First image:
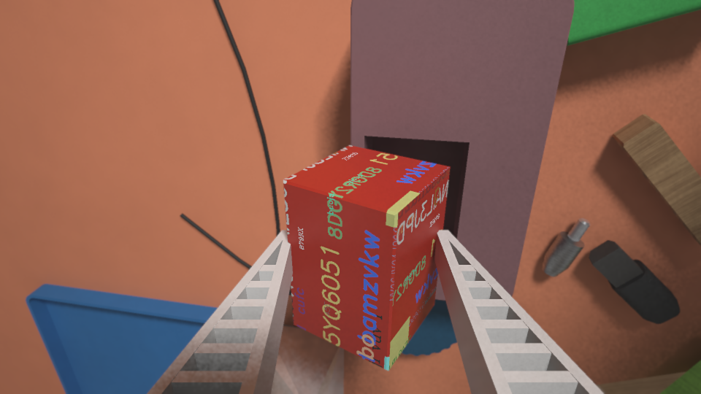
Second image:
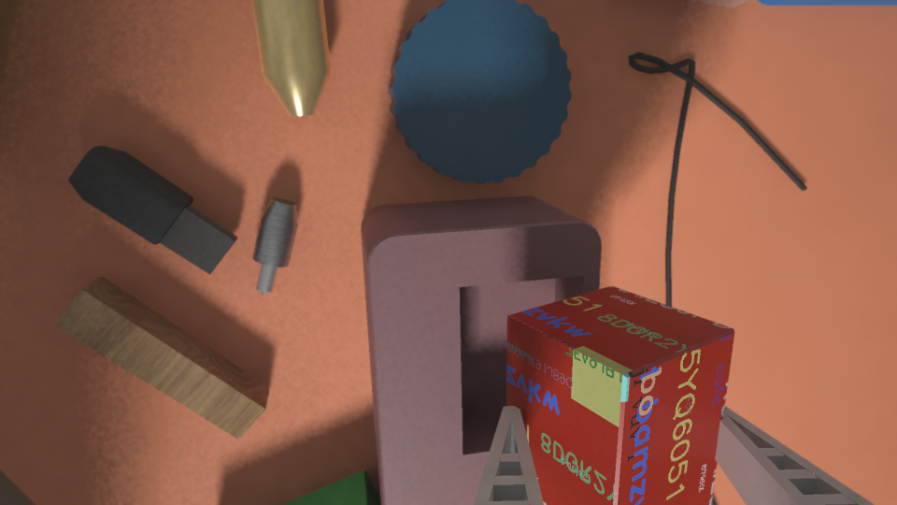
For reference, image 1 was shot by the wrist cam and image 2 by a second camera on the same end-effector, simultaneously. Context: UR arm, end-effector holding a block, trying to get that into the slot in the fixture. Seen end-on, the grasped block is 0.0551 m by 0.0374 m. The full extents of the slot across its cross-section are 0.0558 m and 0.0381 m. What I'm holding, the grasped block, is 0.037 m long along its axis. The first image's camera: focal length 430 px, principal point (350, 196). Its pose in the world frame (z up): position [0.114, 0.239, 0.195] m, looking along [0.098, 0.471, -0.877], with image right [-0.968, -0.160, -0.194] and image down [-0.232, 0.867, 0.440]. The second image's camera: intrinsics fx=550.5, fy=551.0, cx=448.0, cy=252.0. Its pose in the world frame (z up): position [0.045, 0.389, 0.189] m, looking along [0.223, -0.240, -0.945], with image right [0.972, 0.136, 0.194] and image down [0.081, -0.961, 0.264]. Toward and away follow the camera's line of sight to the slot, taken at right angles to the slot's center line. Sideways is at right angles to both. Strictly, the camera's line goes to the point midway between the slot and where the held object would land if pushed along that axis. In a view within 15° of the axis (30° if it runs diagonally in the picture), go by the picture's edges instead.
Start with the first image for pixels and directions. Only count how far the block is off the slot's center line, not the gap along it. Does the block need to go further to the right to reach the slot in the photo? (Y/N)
Y
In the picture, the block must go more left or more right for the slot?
More right
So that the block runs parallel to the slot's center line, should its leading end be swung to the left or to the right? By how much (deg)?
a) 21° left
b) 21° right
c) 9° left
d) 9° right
a
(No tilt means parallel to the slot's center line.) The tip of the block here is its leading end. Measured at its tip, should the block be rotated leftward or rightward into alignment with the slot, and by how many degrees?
Leftward, 21°
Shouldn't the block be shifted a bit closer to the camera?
Yes
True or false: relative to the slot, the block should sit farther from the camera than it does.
False
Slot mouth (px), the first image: (411, 206)
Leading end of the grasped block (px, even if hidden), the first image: (393, 225)
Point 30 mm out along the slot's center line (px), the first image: (404, 247)
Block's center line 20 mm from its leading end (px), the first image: (365, 251)
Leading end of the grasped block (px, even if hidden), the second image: (557, 390)
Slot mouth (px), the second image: (521, 367)
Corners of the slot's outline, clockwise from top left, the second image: (459, 287), (584, 275), (576, 438), (462, 455)
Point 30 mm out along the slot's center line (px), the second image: (559, 422)
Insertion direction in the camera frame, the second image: [-0.19, -0.26, 0.94]
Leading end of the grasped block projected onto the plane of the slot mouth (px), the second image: (537, 365)
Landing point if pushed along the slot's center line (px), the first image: (397, 205)
